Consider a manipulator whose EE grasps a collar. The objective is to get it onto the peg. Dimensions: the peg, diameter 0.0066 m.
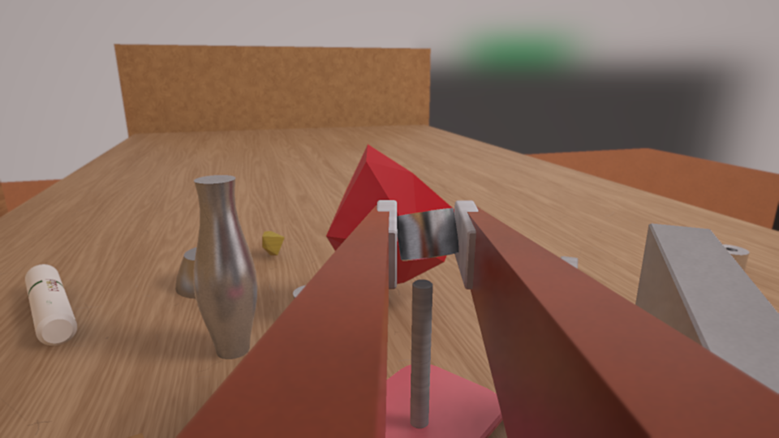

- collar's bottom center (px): [430, 256]
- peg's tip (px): [422, 282]
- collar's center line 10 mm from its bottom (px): [425, 224]
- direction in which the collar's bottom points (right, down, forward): [0.15, 0.99, -0.02]
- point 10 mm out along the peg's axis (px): [423, 253]
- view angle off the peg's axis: 65°
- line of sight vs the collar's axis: 86°
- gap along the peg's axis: 9 mm
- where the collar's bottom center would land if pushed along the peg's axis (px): [429, 283]
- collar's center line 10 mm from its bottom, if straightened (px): [431, 225]
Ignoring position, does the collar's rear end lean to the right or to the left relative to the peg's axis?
left
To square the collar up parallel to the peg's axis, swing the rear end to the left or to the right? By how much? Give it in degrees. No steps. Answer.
right, 10°
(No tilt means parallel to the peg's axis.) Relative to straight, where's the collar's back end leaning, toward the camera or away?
It's leaning away from the camera.
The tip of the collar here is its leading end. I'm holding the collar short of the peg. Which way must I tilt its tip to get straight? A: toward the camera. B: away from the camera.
B
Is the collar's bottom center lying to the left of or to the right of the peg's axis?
right
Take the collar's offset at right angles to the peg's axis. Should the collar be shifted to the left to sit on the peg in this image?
Yes
